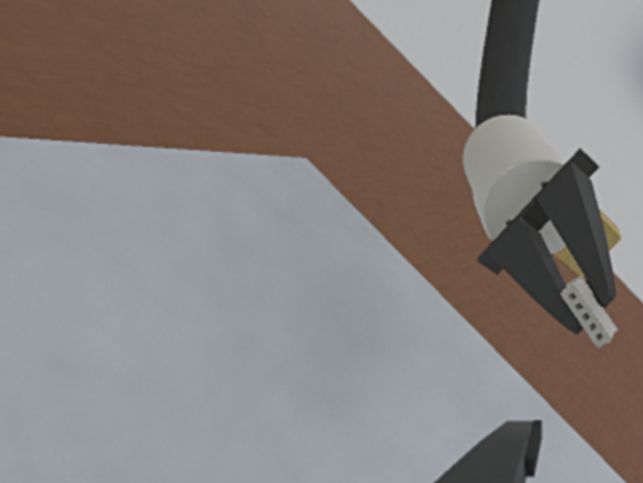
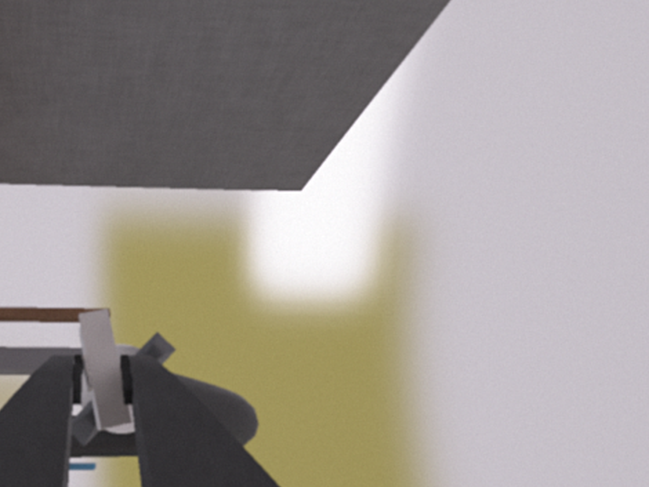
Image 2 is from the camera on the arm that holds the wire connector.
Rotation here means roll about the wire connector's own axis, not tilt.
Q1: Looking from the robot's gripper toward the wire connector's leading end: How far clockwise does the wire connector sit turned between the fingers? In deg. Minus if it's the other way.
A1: -11
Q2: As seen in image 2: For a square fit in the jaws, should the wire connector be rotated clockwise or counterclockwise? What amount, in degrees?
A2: 11 degrees clockwise
